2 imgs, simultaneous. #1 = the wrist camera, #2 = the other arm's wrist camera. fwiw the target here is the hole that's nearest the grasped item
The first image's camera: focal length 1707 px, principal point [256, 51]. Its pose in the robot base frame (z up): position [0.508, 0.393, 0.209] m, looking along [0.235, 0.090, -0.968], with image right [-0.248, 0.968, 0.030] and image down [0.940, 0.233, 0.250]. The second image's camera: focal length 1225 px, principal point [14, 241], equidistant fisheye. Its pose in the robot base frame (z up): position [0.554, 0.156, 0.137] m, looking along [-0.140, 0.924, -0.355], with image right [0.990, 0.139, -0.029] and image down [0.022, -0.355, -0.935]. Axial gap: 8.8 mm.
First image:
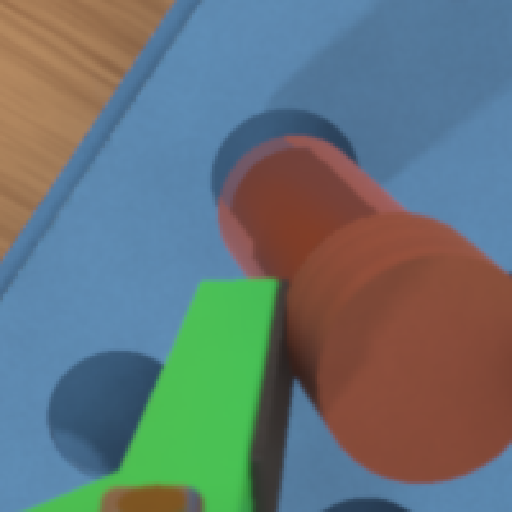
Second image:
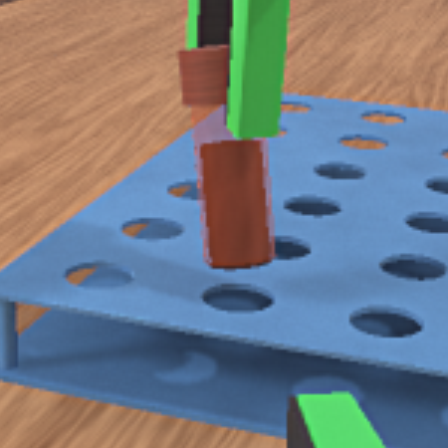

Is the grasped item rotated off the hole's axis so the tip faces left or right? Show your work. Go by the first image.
Tip at [289, 206]
30 mm back along its center line: [367, 294]
If it were straight, that would be at [305, 316]
The difference has a component of 64.3 px right
At about 10.81 px/mm, that's 64.3 / 10.81 = 5.9 mm
Its back end leans asin(5.9 / 30) = 11° that way, so its tip points left
So: Left
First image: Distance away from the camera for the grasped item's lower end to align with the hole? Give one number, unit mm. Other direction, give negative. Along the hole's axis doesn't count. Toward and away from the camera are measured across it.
-0.1
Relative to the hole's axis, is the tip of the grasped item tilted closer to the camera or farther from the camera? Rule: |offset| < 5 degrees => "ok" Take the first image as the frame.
ok
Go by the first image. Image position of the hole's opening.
[285, 180]
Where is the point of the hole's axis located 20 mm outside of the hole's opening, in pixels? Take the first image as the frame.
[295, 242]
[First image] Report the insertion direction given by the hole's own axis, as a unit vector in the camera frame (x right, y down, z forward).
[-0.03, -0.25, 0.97]
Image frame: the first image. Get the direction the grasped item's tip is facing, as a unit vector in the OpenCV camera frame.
[-0.22, -0.18, 0.96]
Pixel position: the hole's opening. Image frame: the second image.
[238, 297]
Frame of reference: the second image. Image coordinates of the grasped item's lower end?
[240, 262]
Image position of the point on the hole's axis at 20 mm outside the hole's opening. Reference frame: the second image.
[241, 216]
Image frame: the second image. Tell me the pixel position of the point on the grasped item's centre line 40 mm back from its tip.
[225, 88]
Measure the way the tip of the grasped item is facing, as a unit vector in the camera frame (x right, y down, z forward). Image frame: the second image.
[0.11, 0.98, 0.18]
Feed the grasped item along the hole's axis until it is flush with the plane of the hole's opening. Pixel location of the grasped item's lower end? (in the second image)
[238, 297]
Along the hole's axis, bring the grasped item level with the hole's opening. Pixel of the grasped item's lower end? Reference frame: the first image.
[285, 180]
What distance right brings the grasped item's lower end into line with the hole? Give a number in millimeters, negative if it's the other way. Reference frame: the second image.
-0.1
